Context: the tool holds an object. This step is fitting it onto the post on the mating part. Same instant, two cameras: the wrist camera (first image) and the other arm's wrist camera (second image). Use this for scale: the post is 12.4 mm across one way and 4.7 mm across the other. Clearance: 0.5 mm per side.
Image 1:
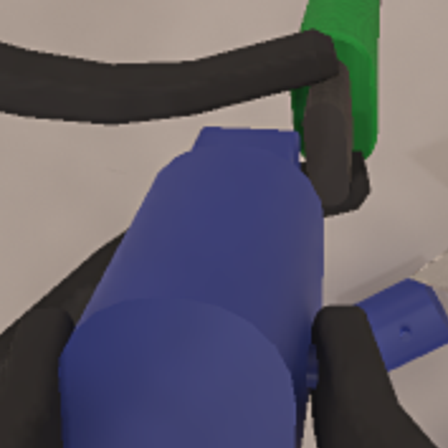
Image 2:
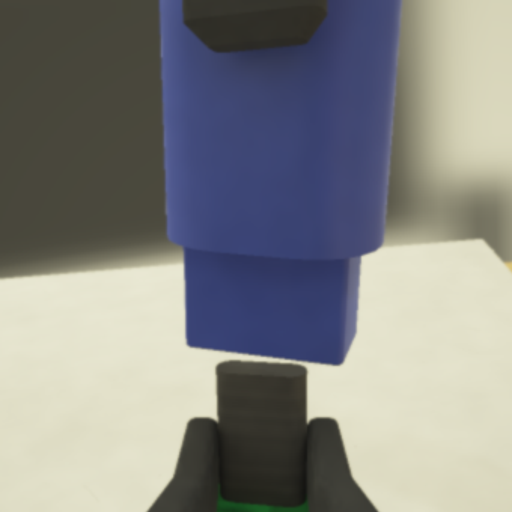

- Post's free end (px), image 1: [326, 155]
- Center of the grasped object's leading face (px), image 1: [249, 207]
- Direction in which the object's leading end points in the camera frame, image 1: [0.15, -0.34, 0.93]
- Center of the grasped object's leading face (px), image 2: [273, 340]
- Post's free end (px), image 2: [261, 368]
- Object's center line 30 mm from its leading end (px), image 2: [278, 72]
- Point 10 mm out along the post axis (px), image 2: [260, 296]
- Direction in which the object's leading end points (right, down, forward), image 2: [-0.01, 0.94, 0.34]
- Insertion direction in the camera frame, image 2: [0.01, 0.95, 0.32]
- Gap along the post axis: 0.71 cm
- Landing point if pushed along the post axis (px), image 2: [273, 395]
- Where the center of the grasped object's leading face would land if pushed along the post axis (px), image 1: [256, 184]
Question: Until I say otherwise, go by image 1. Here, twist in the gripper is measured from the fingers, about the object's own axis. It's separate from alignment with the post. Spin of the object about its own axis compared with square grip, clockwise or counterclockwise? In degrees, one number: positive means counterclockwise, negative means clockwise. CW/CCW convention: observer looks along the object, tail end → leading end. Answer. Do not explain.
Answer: 1
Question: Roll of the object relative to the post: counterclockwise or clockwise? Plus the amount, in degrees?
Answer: Clockwise, 6 deg
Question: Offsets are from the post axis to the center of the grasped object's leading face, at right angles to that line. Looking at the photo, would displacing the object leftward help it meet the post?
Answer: No
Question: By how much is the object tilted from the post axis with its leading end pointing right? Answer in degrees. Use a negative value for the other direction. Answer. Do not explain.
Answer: 1
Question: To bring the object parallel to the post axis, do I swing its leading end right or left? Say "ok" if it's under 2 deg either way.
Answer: ok
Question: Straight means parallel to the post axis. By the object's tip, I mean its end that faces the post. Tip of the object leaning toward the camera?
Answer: Yes
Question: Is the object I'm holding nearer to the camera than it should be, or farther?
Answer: It's farther than it should be.
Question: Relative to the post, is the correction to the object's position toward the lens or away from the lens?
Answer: Toward the lens
